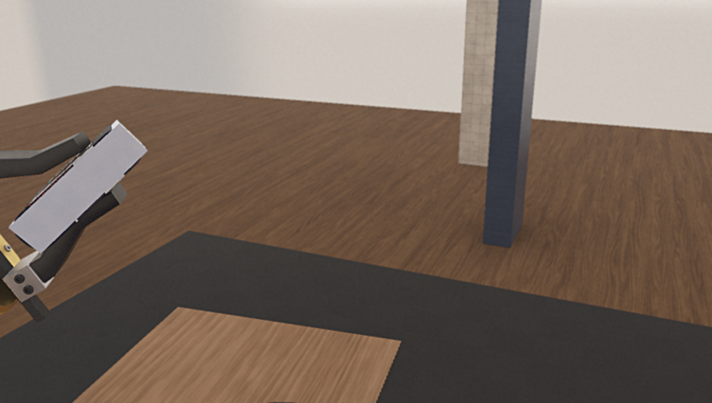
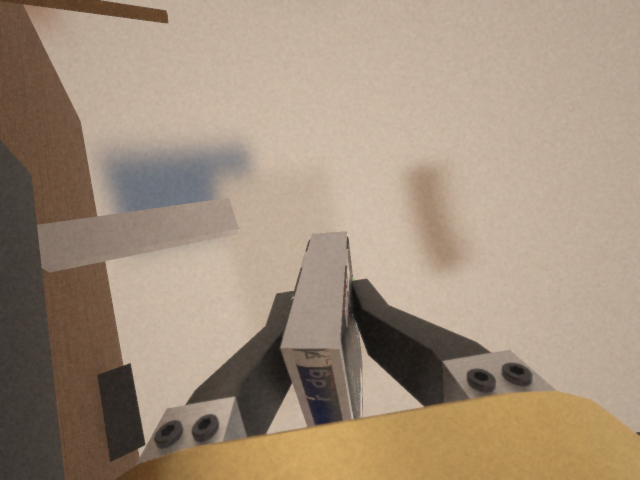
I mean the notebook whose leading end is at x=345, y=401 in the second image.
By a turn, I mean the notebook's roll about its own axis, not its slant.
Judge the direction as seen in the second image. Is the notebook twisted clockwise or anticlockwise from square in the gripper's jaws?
Clockwise
